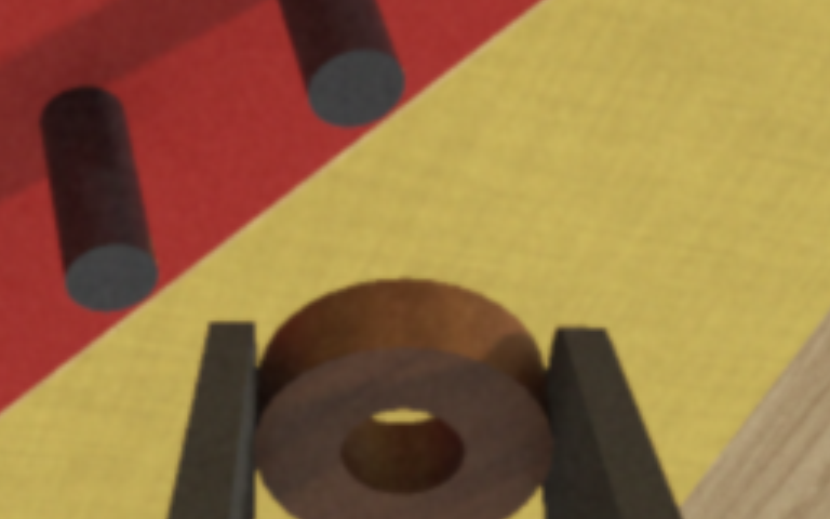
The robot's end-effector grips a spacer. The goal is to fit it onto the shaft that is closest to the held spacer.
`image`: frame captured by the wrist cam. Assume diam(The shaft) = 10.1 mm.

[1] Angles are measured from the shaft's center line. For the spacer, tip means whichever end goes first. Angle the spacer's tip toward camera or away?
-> toward
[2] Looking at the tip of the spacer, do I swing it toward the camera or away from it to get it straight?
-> Toward
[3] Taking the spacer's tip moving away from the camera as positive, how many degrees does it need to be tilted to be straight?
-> -6°
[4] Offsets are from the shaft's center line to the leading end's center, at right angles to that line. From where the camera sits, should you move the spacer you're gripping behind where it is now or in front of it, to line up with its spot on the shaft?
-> In front
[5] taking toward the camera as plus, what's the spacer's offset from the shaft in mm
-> -4.0 mm
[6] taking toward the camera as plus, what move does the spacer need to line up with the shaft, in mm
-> +4.0 mm
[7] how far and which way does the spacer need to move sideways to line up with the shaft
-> 4.6 mm right
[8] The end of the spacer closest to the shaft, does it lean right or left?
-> It leans right.
